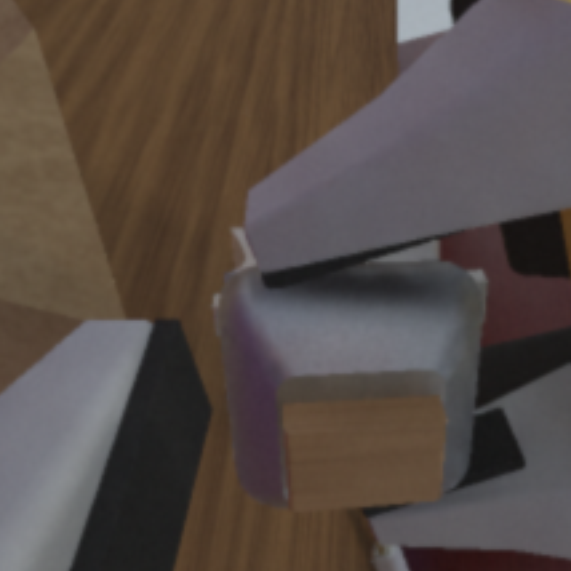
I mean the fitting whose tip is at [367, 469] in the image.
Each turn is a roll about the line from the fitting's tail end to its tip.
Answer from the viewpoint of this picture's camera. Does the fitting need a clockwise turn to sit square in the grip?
No
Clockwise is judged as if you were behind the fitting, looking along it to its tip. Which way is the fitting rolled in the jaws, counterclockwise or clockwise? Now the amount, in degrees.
17° counterclockwise
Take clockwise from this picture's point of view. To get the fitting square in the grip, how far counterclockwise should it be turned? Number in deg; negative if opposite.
17
